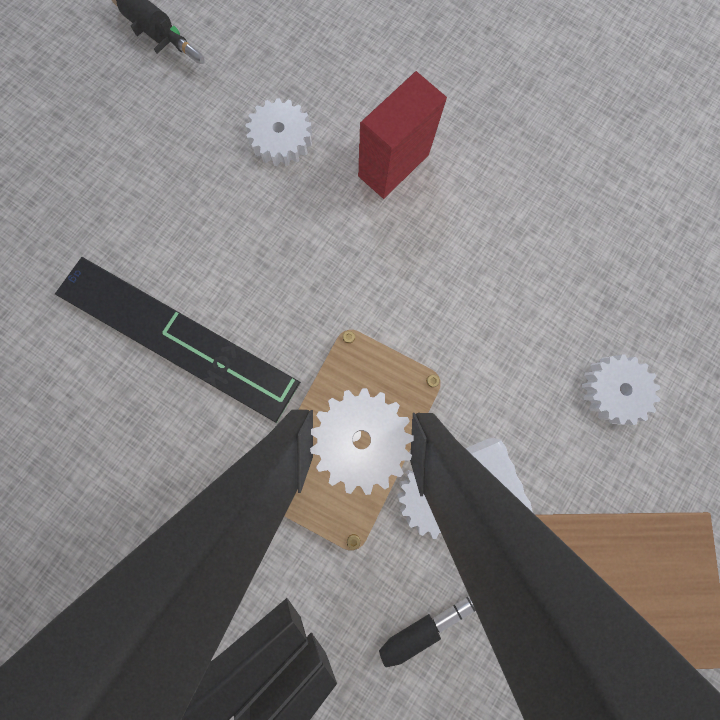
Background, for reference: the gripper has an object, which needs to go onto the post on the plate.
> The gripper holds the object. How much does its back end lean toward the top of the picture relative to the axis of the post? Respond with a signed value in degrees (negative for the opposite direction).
7
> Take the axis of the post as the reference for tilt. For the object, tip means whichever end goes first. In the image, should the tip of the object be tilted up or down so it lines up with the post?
up
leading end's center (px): (361, 440)
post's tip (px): (354, 434)
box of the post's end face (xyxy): [347, 427, 361, 441]
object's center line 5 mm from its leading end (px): (361, 439)
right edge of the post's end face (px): (361, 434)
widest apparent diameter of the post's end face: 14 px
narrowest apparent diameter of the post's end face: 14 px
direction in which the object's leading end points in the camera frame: [0.00, 0.25, 0.97]
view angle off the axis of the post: 5°
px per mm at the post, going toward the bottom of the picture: 2.3
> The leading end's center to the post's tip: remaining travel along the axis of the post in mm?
Unclear when looking along the axis: roughly 7 to 23 mm. A side view would help.
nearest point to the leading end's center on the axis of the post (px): (354, 437)
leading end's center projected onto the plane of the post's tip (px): (360, 436)
